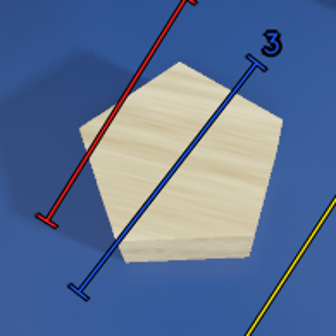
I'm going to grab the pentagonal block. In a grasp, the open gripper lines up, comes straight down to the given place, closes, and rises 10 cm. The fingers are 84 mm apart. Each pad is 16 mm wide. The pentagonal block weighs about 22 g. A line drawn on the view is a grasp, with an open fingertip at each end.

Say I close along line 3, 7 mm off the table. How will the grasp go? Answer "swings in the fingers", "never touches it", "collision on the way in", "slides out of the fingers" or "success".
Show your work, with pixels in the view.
Open fingertips: (78, 292) and (256, 62)
Way in: clear.
The fingers overlap it by 11 mm from their tips.
Width at the pads: 51 mm
Once gripped, the pads press on it head-on.
Weight: about 22 g
Center of mass: (183, 168), 3 mm horizontally from the middle of where it's gripped
The pads can hold that.
Answer: success
